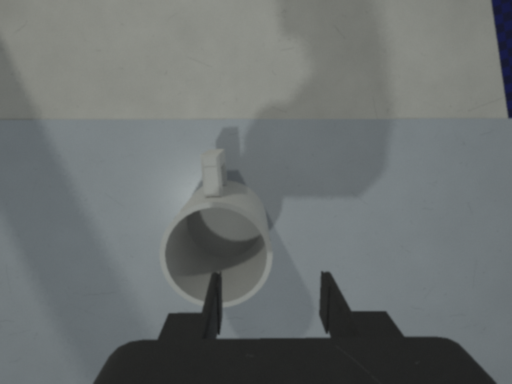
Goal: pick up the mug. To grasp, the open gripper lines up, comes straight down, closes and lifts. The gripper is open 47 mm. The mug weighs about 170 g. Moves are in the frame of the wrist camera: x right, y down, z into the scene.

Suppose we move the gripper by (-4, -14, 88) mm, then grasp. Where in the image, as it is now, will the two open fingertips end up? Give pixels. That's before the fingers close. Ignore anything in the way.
(229, 238) and (292, 238)

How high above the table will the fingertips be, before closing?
39 mm

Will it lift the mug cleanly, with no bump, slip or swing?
Yes
